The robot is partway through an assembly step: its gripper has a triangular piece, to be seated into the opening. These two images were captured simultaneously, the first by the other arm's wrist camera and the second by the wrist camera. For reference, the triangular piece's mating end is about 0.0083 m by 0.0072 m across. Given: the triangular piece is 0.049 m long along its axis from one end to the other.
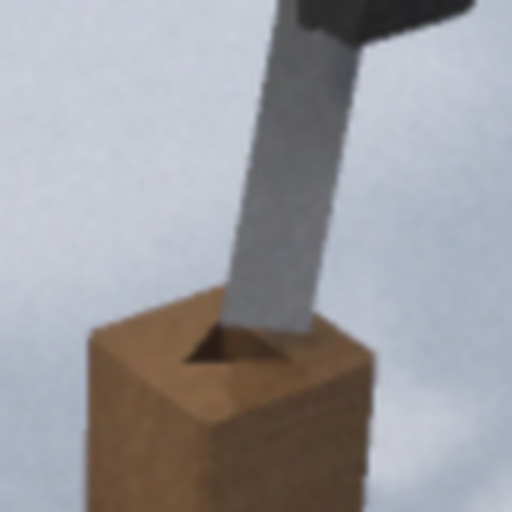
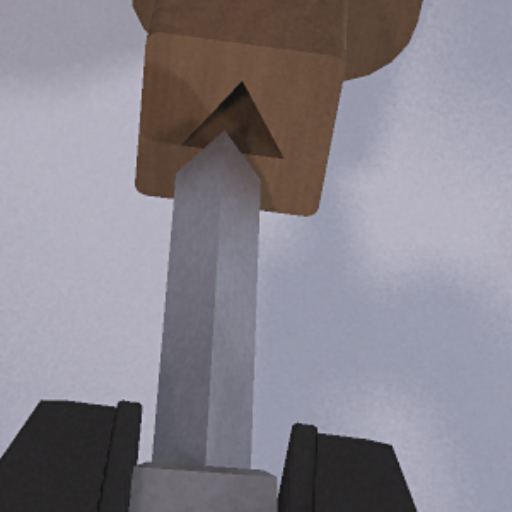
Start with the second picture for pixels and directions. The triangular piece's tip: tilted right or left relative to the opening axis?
left
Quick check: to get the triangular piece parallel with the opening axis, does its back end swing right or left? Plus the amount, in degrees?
4 degrees left
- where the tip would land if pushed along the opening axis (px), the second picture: (222, 144)
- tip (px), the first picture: (259, 318)
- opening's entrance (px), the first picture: (233, 345)
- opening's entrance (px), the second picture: (235, 129)
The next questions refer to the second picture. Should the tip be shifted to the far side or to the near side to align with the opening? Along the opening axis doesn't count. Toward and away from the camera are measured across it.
near side
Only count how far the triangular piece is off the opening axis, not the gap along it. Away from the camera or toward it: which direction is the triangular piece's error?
Away from the camera.
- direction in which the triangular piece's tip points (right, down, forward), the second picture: [0.03, -0.77, 0.63]
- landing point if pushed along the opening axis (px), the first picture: (258, 343)
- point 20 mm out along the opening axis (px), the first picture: (244, 149)
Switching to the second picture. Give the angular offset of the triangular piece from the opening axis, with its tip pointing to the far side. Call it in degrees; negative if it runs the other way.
-12
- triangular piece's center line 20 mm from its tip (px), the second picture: (209, 343)
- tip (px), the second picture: (220, 161)
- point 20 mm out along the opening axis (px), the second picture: (216, 275)
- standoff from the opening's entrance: 3 mm
